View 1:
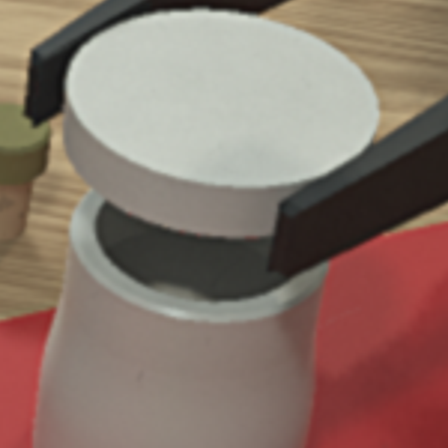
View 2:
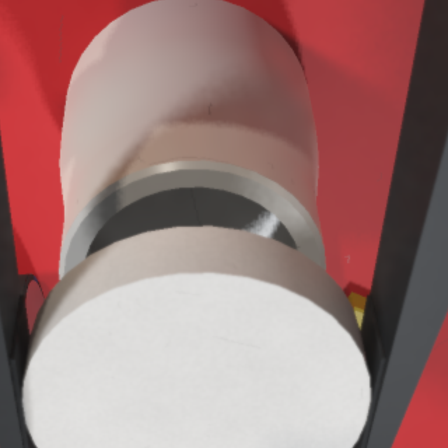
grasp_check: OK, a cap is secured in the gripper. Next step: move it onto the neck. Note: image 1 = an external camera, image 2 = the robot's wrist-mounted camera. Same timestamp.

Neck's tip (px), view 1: [200, 235]
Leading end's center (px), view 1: [213, 145]
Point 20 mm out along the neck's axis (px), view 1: [214, 150]
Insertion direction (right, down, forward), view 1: [0.00, 0.78, 0.62]
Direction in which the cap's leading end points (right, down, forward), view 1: [0.00, 0.79, 0.62]
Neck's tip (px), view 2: [192, 282]
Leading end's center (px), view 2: [194, 363]
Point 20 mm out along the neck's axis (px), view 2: [194, 356]
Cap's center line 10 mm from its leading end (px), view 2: [195, 405]
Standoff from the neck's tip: 21.4 mm
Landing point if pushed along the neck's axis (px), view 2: [192, 283]
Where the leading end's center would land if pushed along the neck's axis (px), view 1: [198, 235]

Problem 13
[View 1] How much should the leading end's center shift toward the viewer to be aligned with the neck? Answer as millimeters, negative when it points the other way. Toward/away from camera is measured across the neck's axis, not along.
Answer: -0.3

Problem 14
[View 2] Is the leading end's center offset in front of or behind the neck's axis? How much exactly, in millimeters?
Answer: 0.4 mm behind
